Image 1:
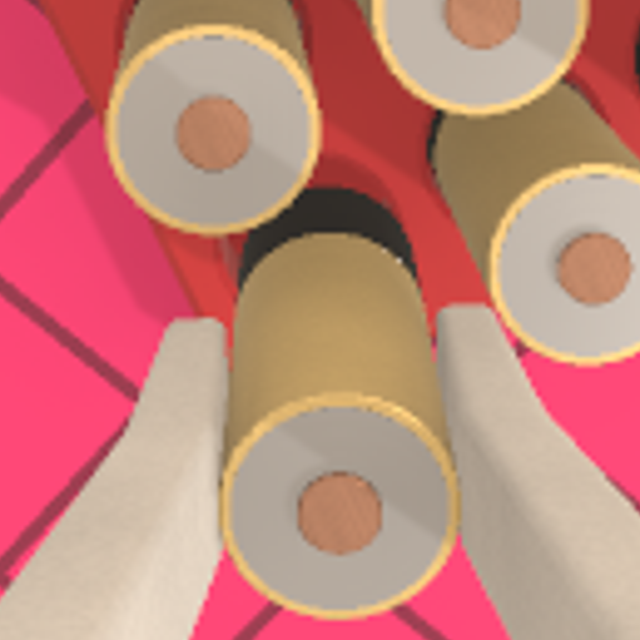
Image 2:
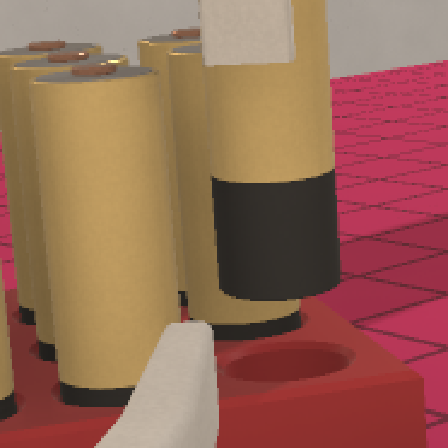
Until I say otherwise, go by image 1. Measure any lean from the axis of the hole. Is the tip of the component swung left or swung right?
It's swung right.

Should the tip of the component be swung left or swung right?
It should be swung left.

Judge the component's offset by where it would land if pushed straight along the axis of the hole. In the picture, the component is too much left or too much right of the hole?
Too much right

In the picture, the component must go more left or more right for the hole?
More left
